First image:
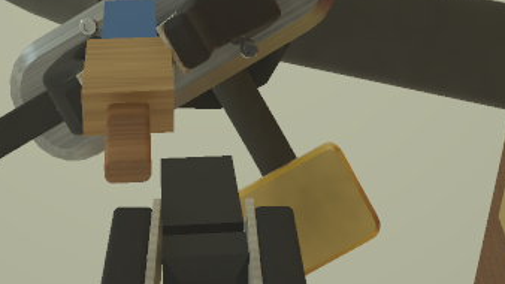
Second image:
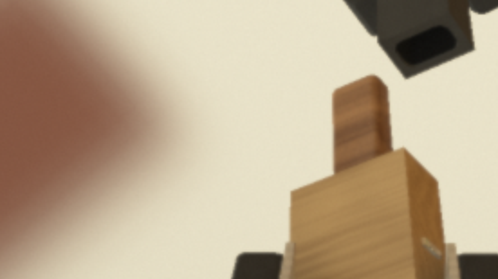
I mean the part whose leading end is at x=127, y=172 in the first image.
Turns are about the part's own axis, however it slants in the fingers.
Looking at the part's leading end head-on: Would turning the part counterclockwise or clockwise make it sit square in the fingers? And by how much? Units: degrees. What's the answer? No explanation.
Counterclockwise, 31°
